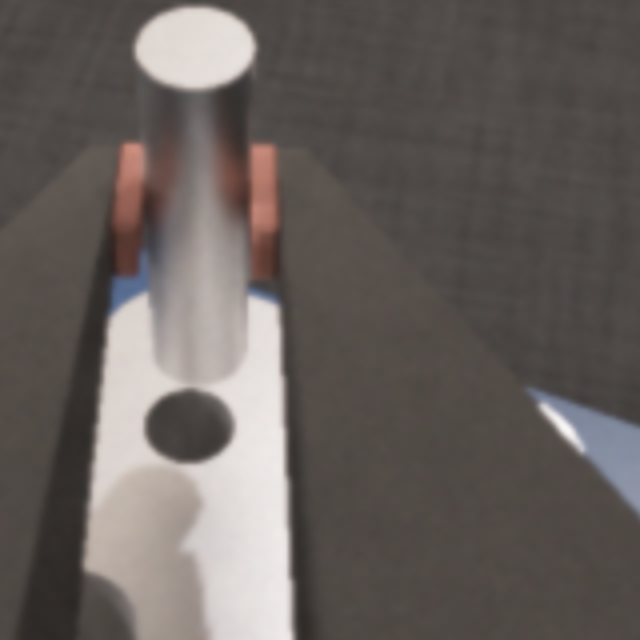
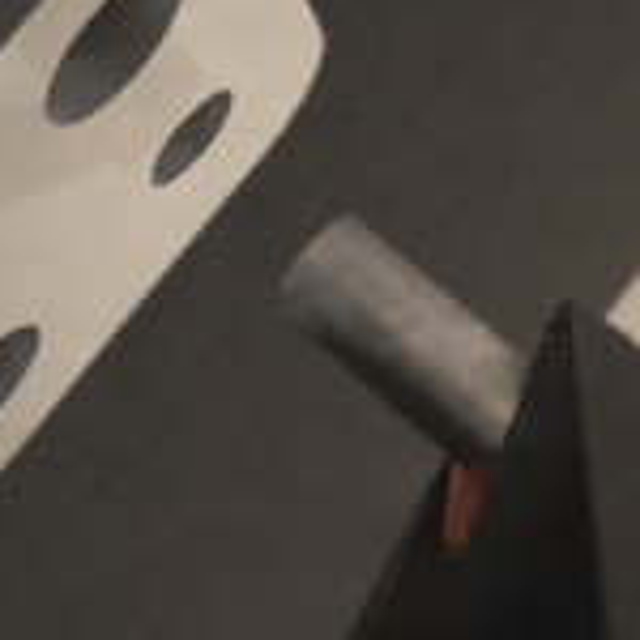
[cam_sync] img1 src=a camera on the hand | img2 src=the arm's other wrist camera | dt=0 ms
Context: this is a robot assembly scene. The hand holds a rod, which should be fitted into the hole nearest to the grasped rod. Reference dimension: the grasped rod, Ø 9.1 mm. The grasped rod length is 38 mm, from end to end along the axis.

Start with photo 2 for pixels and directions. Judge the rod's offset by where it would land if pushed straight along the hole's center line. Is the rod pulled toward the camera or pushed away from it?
pulled

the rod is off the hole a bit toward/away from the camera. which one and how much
toward, 0.8 mm

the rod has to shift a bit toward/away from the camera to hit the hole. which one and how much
away, 0.8 mm

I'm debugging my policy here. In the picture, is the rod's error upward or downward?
Downward

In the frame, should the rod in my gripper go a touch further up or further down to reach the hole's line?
up

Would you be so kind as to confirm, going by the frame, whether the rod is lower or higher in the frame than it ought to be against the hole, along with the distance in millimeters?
Lower, 1.4 mm

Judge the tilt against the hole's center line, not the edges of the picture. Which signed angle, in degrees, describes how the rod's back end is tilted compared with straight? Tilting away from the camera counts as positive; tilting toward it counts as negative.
-2.7°

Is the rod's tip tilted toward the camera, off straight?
No.

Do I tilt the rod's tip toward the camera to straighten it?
Yes.
